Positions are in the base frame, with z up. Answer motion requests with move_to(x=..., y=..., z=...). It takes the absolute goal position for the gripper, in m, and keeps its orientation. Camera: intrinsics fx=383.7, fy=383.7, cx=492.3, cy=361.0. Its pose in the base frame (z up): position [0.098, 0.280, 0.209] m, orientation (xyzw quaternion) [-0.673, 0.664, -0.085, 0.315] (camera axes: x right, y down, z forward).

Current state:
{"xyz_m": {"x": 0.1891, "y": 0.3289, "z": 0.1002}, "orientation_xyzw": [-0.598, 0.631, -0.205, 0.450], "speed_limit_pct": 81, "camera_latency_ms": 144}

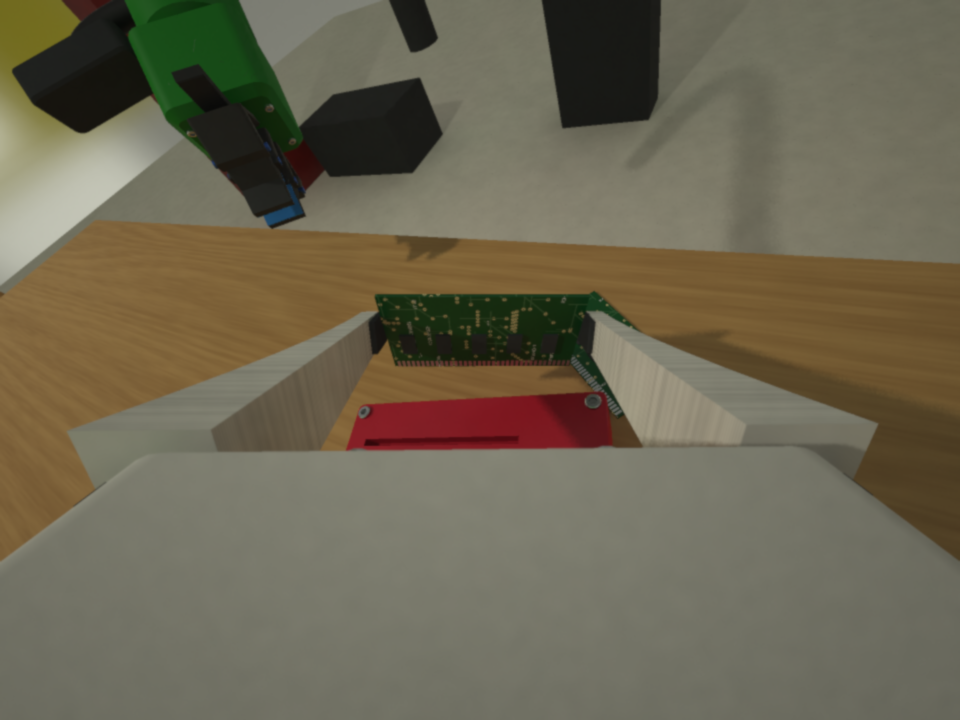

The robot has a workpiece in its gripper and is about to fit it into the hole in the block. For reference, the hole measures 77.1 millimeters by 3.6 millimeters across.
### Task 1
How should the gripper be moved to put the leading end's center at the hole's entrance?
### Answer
move_to(x=0.1620, y=0.3544, z=0.0819)
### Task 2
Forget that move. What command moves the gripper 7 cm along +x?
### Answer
move_to(x=0.2591, y=0.3289, z=0.1002)
